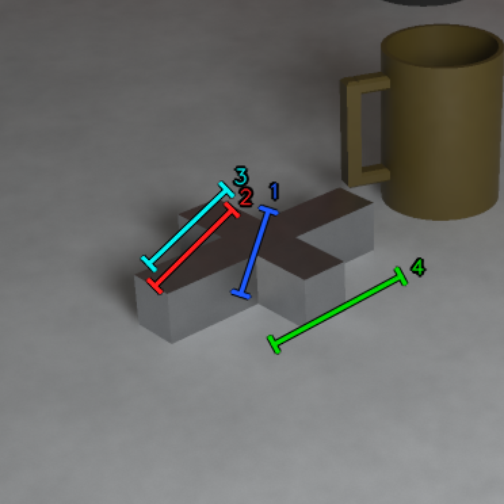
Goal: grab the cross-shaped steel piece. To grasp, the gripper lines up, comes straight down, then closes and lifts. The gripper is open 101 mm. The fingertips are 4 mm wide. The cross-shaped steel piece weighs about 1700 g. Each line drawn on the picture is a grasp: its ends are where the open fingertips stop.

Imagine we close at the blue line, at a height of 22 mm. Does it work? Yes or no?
Yes
